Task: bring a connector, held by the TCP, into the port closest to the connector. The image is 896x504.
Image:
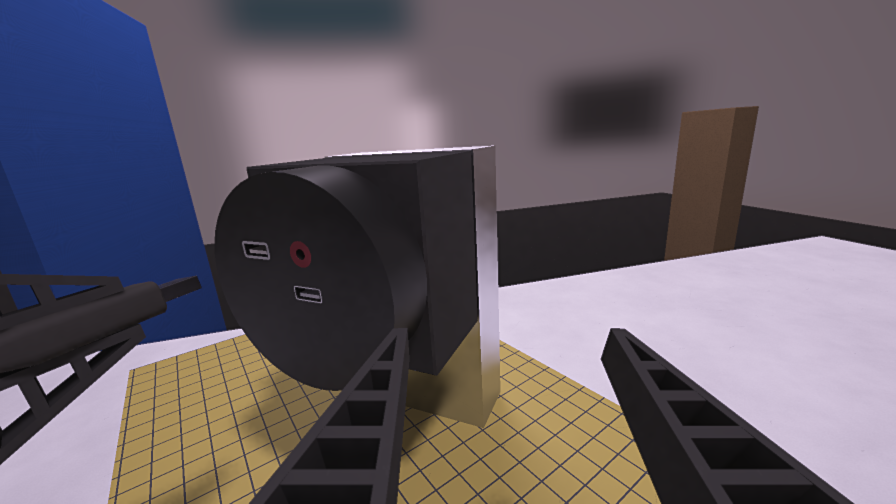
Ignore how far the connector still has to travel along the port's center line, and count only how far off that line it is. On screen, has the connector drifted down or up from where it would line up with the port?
Down

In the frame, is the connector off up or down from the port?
down

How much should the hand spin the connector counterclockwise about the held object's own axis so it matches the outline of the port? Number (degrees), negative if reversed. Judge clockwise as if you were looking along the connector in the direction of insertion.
-12

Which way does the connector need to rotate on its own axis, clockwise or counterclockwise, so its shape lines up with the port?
clockwise
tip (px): [189, 283]
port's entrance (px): [256, 250]
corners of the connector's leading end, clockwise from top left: [177, 278], [197, 275], [202, 288], [182, 290]
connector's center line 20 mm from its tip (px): [120, 308]
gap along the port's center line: 27.1 mm
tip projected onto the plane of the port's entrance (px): [258, 258]
